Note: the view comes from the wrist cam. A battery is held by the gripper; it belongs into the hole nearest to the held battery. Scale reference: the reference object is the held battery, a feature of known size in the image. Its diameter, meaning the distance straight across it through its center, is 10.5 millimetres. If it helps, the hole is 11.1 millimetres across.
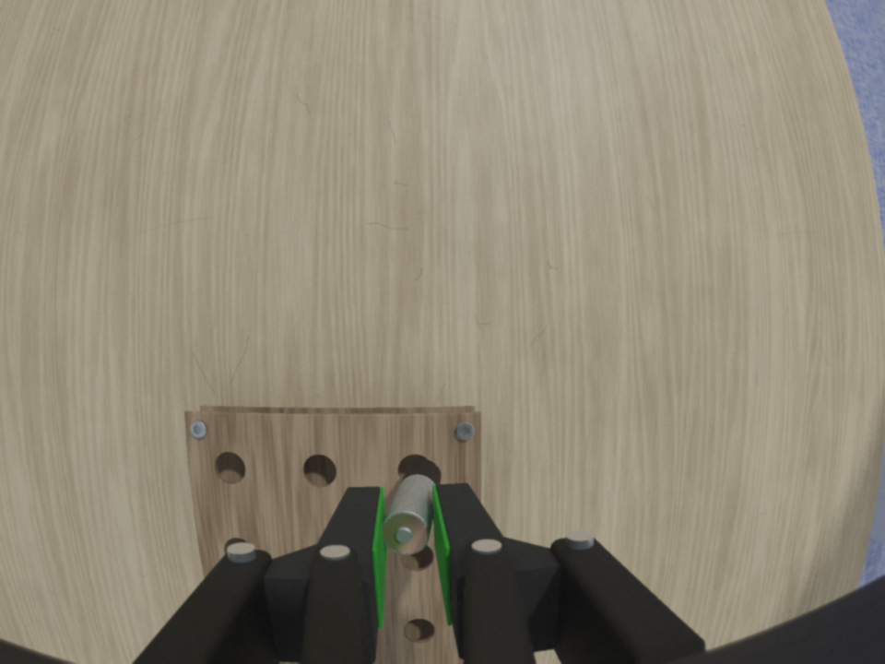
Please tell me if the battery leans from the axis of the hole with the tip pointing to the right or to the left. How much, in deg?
8° right

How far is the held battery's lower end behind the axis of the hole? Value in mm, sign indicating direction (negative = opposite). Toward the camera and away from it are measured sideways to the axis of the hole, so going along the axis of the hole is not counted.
-1

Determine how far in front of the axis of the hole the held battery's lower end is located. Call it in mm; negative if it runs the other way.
1
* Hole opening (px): [415, 470]
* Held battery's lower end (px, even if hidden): [423, 475]
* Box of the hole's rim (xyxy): [397, 454, 432, 487]
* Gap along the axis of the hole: 11 mm
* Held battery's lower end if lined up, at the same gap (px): [416, 480]
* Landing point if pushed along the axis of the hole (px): [422, 466]
